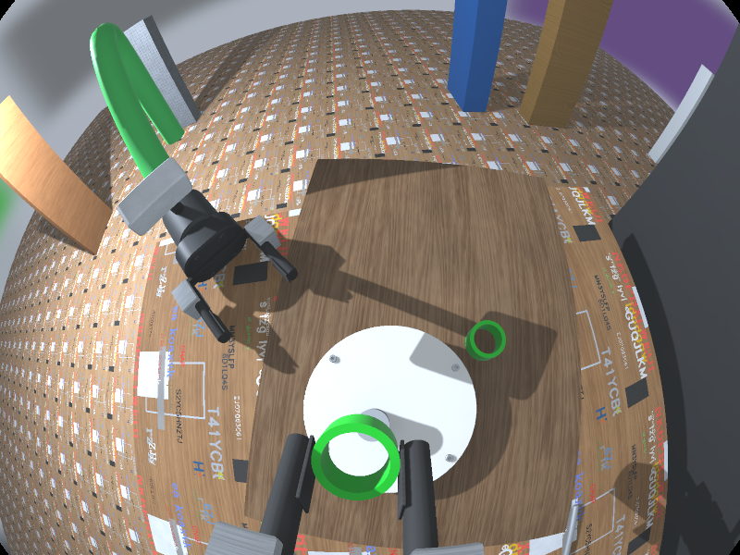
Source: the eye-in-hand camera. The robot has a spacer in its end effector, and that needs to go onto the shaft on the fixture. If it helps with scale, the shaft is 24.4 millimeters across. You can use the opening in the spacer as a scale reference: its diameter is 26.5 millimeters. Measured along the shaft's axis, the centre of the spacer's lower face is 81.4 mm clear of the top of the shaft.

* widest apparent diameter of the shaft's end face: 34 px
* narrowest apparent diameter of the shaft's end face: 32 px
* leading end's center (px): [358, 449]
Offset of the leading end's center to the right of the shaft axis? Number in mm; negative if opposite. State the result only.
-0.9
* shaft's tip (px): [372, 425]
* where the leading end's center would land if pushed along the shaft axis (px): [371, 430]
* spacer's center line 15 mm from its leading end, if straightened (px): [354, 456]
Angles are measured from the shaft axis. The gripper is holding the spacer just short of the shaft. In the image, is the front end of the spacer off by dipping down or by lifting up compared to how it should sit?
up
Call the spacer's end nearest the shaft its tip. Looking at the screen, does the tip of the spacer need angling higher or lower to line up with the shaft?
Lower
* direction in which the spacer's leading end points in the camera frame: [0.05, 0.25, 0.97]
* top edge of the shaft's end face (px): [372, 409]
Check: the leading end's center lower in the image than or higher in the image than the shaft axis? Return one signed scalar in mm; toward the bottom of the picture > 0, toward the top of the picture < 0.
4.1
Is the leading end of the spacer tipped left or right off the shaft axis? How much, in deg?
left, 1.6 deg
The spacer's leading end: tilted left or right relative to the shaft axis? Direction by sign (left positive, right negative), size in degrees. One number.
1.6
